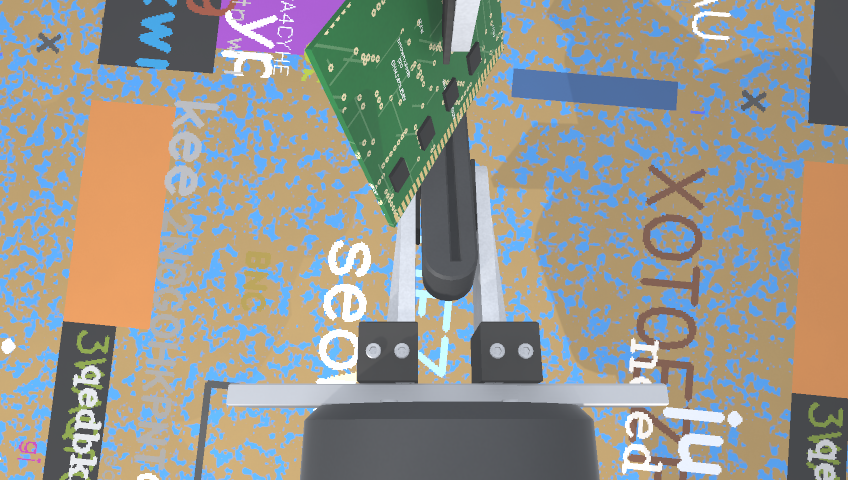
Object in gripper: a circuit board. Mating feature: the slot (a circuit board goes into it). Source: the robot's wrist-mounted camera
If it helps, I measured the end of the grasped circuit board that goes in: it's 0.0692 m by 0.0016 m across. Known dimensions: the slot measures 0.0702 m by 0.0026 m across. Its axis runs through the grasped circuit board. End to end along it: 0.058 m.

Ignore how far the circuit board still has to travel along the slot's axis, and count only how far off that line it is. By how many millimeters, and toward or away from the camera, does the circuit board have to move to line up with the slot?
4.8 mm away from the camera.
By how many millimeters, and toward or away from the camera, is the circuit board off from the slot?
4.8 mm toward the camera.
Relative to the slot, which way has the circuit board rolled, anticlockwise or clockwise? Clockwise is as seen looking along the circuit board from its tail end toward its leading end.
Clockwise
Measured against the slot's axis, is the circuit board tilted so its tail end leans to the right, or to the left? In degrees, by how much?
11° left
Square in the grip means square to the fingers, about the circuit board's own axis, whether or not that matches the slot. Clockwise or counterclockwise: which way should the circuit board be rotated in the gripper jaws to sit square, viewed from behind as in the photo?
Counterclockwise
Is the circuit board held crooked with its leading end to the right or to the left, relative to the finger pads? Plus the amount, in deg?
12° right
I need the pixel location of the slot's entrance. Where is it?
[450, 164]
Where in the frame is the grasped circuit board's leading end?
[451, 130]
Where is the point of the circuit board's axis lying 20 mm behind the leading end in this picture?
[440, 78]
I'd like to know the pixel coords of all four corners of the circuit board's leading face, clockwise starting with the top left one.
[497, 51], [502, 52], [397, 224], [392, 222]
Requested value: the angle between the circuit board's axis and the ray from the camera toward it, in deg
42
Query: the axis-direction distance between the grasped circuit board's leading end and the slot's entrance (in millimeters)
21.4
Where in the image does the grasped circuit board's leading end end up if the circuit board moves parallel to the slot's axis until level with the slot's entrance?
[447, 175]
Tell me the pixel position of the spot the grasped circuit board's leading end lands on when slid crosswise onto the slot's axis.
[454, 118]
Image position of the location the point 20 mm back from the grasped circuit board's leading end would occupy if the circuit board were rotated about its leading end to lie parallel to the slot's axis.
[455, 77]
